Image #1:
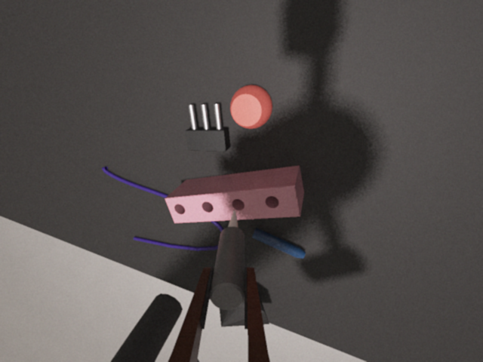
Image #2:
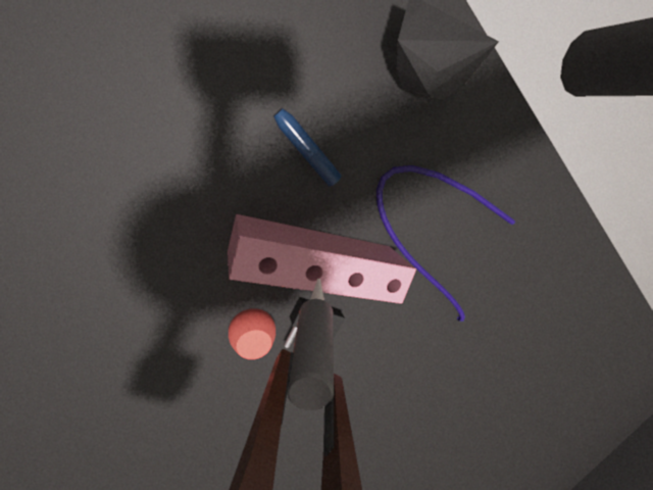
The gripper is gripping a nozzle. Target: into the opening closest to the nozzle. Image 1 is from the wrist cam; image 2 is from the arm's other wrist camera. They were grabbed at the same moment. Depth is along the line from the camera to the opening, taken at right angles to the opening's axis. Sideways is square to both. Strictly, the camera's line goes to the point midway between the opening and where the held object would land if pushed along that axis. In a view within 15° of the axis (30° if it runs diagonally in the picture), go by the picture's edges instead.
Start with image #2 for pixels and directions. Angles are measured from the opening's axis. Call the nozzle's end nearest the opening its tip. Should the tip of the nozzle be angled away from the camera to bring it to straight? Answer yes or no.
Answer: no
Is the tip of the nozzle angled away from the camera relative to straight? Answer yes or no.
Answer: yes
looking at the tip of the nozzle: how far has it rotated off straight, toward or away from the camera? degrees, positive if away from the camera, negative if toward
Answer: +10°
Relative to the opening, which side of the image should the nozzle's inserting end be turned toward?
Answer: Left
